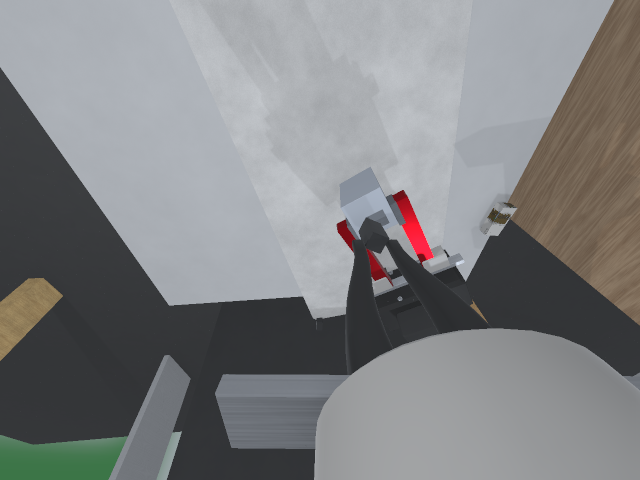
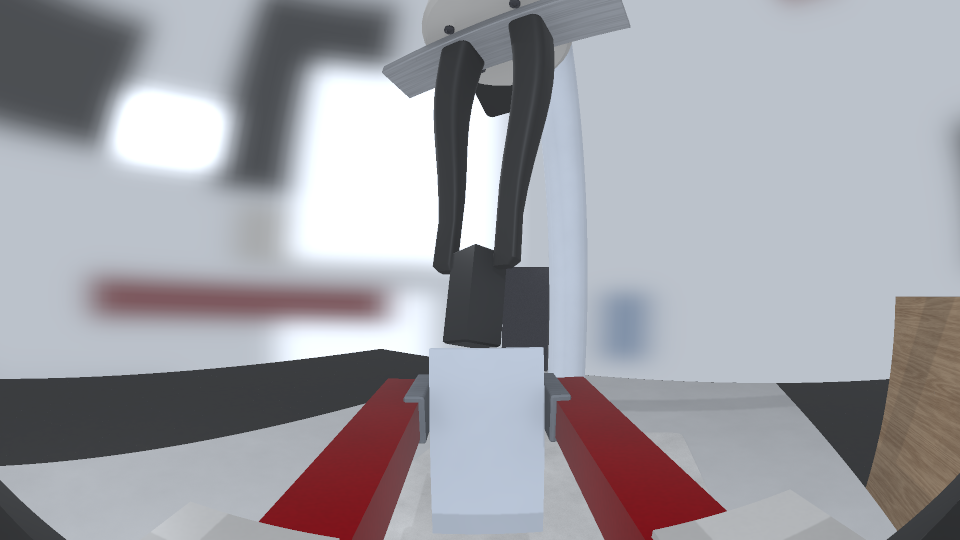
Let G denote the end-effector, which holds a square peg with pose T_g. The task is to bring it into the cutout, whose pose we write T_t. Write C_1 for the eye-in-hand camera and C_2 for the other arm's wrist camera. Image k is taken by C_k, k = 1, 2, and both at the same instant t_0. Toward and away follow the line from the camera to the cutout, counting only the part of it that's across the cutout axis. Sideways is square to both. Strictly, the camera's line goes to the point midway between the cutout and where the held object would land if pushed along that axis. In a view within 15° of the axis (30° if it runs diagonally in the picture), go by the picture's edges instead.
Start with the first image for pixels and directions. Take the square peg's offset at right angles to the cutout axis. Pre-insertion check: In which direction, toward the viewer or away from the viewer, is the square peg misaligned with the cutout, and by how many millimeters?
Away from the viewer, 3.4 mm

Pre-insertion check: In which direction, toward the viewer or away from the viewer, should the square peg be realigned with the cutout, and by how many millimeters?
Toward the viewer, 3.4 mm

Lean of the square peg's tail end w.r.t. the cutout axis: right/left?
Right

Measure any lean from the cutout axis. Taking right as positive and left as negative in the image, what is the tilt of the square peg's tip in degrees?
-4°

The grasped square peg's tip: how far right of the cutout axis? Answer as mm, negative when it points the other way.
-8.1

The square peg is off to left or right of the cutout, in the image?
Left

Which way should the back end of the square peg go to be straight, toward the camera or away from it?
Away from the camera, by 6°.

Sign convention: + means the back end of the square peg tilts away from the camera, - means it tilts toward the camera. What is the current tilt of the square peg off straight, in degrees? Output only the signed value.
-6

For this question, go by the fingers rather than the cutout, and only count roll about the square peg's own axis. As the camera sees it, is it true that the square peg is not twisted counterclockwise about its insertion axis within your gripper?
Yes

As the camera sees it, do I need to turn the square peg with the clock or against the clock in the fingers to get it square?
against

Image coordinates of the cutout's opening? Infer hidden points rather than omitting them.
x=378, y=220

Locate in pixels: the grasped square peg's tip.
x=369, y=227

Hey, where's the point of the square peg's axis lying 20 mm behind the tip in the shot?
x=373, y=237

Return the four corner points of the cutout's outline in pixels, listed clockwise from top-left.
x=366, y=217, x=382, y=209, x=389, y=222, x=373, y=230

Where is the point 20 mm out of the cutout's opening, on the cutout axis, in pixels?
x=382, y=232

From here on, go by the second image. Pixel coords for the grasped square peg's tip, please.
x=471, y=345

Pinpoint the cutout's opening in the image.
x=498, y=348

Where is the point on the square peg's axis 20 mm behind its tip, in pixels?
x=476, y=283

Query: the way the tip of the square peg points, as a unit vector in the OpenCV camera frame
[-0.08, 0.95, -0.30]

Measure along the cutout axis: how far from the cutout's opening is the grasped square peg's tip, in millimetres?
1.0 mm

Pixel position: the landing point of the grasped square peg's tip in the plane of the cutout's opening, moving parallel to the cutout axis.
x=471, y=348

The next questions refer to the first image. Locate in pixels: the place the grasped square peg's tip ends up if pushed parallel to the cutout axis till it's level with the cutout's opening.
x=369, y=226
